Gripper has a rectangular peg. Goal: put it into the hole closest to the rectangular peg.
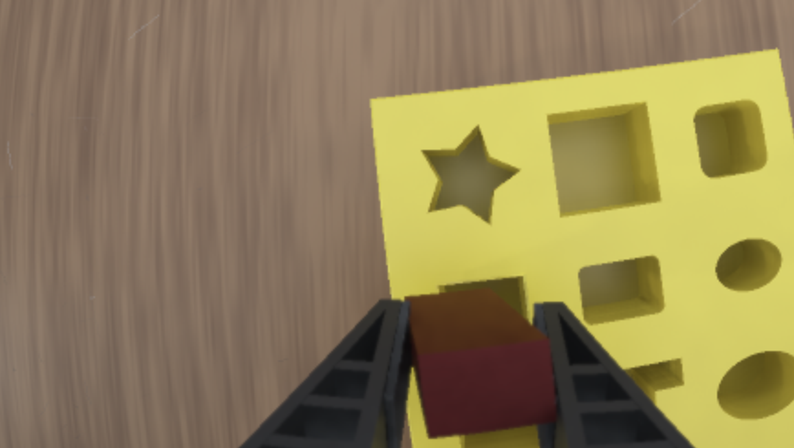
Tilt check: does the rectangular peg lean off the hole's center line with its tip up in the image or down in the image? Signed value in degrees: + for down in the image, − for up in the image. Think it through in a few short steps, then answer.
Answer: Tip at [449, 320]
50 mm back along its center line: [486, 386]
If it were straight, that would be at [437, 382]
The difference has a component of 3.8 px down in the image
At about 6.84 px/mm, that's 3.8 / 6.84 = 0.6 mm
Its rear end leans asin(0.6 / 50) = 1° that way, so its tip points up in the image
Answer: -1

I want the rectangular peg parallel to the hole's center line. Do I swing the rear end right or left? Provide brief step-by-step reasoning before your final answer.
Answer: Tip at [449, 320]
50 mm back along its center line: [486, 386]
If it were straight, that would be at [437, 382]
The difference has a component of 49.4 px right
At about 7.44 px/mm, that's 49.4 / 7.44 = 6.6 mm
Its rear end leans asin(6.6 / 50) = 8° that way, so its tip points left
Answer: left

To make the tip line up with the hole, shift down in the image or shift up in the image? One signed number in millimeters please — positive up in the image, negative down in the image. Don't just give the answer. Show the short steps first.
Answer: Tip at [449, 320], hole at [484, 310]
Gap along the axis ≈ 7.4 mm
Pushed straight in, it lands at [450, 315]
Its miss has a component of 4.9 px down in the image
Scale that way ≈ 4.47 px/mm
Offset = 4.9 / 4.47 = 1.1 mm
Answer: 1.1

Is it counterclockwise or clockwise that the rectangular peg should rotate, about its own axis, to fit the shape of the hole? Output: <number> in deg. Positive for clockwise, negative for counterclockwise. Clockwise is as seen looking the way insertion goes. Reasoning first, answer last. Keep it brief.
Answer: Across its tip, its midline runs from [406, 325] to [492, 316]
Matched to the hole, that would run from [407, 325] to [492, 315]
So it's rolled about 1° clockwise
Answer: -1

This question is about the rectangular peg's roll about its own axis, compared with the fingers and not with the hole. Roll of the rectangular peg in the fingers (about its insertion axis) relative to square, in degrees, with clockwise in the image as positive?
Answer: -6°

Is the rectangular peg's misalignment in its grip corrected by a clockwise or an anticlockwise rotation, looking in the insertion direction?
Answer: Clockwise

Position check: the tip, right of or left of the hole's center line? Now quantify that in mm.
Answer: left, 7.1 mm

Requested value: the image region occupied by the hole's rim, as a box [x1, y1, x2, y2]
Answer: [438, 276, 530, 343]

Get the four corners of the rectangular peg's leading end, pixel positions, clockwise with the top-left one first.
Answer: [403, 296], [489, 287], [495, 344], [410, 353]

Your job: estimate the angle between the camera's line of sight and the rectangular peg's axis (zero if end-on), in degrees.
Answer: 12°

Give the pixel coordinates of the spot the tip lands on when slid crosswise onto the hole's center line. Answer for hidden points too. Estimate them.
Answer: [484, 315]
